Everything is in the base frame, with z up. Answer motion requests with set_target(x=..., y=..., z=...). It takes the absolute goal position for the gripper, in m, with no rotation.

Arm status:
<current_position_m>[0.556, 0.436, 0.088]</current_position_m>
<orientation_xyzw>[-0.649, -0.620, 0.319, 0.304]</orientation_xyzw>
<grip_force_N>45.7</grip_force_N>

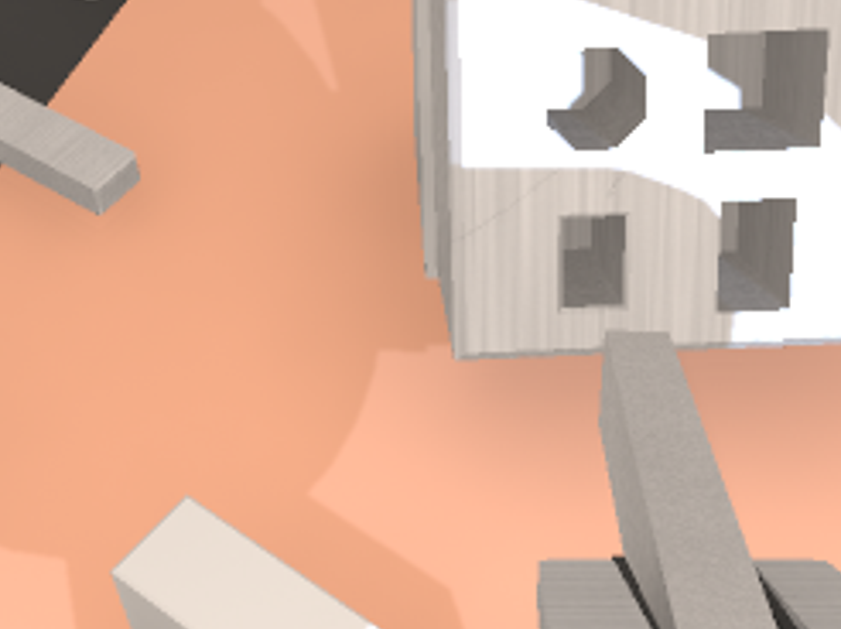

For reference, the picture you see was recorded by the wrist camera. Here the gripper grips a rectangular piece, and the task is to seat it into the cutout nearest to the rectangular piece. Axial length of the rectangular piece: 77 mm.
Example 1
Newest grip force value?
45.7 N

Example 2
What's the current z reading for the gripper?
0.088
